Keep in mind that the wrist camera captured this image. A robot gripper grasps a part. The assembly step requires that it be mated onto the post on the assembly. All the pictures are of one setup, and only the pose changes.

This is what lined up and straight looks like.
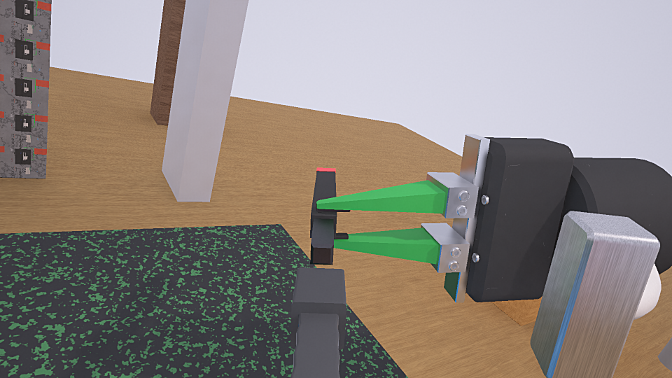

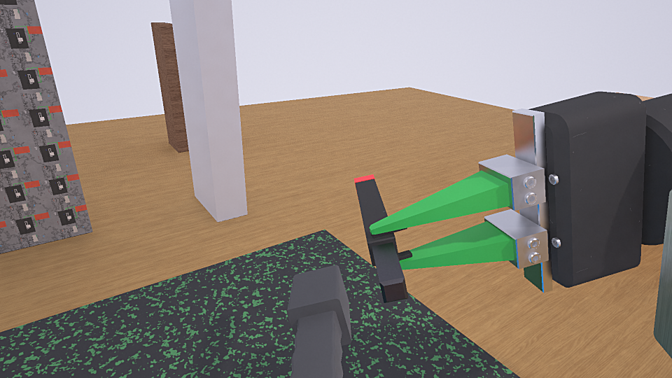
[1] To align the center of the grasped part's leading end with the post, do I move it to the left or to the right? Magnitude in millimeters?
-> Right, 28 mm

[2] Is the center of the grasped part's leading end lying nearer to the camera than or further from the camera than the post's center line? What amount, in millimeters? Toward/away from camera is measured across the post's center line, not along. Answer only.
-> Nearer, 10 mm
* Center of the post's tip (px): (394, 292)
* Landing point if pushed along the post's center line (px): (321, 278)

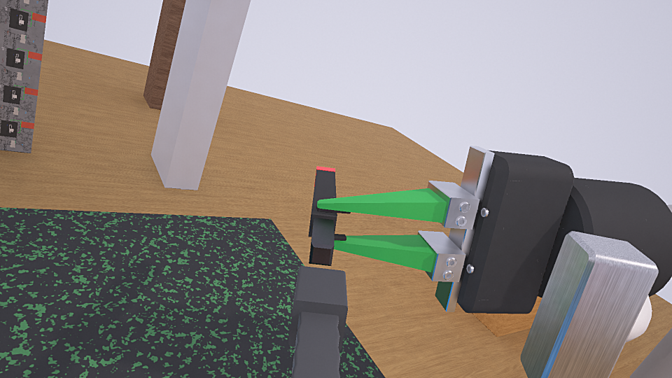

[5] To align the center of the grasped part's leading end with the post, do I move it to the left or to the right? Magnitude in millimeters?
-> 0 mm

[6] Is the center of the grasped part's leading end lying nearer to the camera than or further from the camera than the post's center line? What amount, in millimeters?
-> 0 mm
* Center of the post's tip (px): (321, 255)
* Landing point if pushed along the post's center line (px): (321, 256)

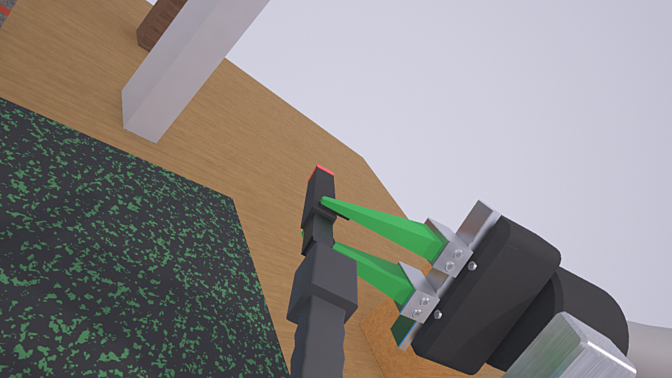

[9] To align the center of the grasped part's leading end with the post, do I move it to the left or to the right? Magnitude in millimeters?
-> Left, 4 mm

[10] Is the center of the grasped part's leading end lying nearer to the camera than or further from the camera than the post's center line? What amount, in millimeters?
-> Nearer, 3 mm
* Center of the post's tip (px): (317, 251)
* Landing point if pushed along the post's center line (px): (325, 244)

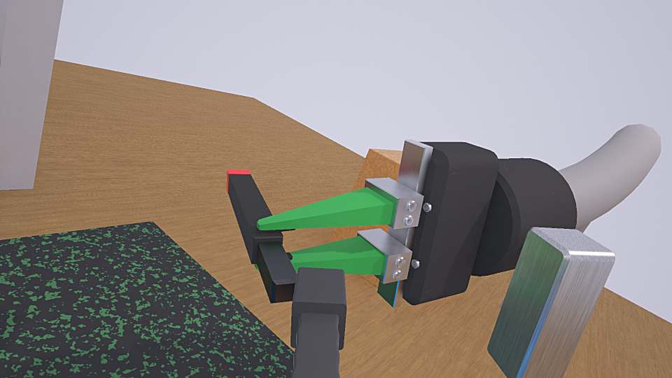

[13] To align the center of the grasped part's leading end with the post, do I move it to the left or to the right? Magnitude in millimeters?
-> Left, 12 mm
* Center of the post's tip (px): (285, 292)
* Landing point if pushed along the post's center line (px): (316, 282)

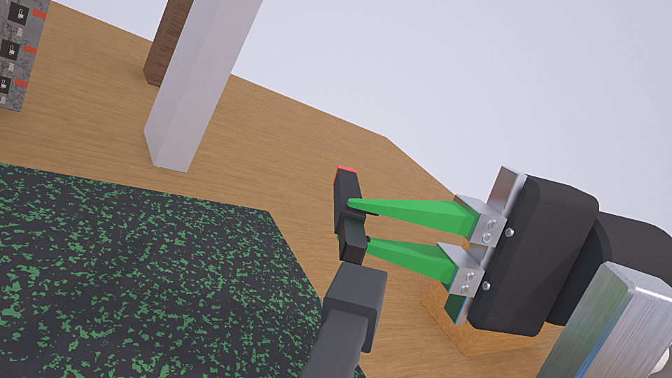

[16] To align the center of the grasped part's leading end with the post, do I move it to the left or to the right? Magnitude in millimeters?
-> Left, 2 mm

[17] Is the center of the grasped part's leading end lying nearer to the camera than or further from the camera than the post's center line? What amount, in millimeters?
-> Nearer, 1 mm
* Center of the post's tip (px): (353, 254)
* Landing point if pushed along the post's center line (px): (357, 252)
